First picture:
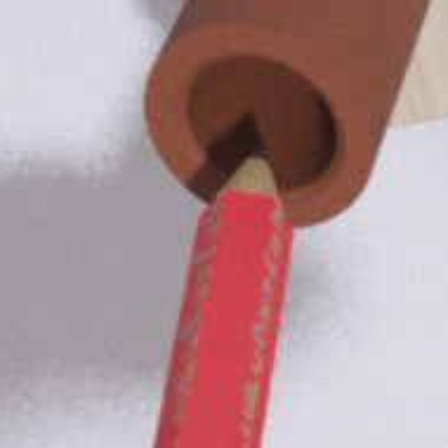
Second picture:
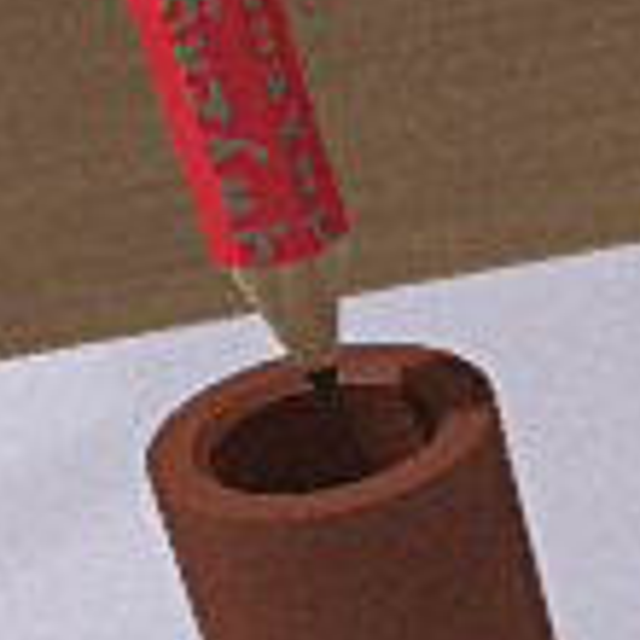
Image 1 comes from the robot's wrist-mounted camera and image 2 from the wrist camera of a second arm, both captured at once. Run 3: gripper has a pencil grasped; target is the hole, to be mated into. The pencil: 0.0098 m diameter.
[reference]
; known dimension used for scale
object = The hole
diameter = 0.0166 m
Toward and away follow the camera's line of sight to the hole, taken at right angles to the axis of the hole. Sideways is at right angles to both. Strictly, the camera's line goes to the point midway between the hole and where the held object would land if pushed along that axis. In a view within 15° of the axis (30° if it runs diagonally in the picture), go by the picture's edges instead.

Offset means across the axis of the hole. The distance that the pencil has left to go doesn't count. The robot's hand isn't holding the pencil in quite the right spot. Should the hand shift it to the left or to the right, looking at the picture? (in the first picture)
It should shift it to the left.
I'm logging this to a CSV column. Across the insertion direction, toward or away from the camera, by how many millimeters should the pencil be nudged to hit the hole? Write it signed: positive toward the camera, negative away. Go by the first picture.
1
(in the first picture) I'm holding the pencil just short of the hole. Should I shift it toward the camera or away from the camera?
I should shift it toward the camera.
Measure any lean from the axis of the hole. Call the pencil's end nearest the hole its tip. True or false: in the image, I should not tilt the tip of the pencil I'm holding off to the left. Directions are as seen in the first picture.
True
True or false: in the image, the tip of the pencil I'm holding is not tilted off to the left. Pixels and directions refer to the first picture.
False
